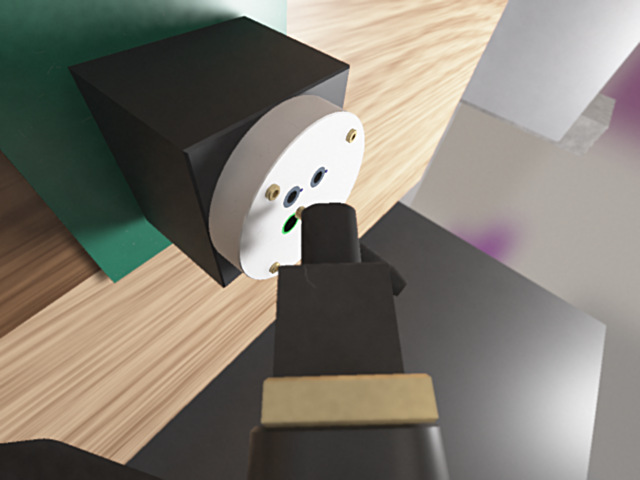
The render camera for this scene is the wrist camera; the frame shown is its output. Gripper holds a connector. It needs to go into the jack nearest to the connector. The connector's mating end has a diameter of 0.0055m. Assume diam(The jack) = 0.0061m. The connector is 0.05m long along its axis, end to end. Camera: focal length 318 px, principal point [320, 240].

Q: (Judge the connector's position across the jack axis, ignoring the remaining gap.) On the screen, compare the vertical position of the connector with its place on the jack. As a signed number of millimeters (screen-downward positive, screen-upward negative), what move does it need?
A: -3.0 mm
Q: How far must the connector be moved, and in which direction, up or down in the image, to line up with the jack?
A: 3.0 mm up
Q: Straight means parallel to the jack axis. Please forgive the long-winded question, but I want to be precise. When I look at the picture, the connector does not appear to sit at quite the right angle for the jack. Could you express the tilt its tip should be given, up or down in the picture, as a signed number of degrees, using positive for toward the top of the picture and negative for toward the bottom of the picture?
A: -3°
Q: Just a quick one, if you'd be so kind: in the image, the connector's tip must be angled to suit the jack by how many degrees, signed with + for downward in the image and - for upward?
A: +3°
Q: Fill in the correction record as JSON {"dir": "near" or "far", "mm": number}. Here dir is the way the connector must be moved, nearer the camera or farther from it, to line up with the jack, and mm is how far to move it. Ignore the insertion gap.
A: {"dir": "far", "mm": 2.7}
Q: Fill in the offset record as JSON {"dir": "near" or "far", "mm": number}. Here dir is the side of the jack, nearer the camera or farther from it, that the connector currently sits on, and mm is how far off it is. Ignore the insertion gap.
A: {"dir": "near", "mm": 2.7}
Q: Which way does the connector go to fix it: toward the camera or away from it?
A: Away from the camera, 2.7 mm.
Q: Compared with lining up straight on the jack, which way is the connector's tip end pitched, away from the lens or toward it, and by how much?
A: Toward the lens, 6°
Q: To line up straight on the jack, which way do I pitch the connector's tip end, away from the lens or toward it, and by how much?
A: Away from the lens, 6°
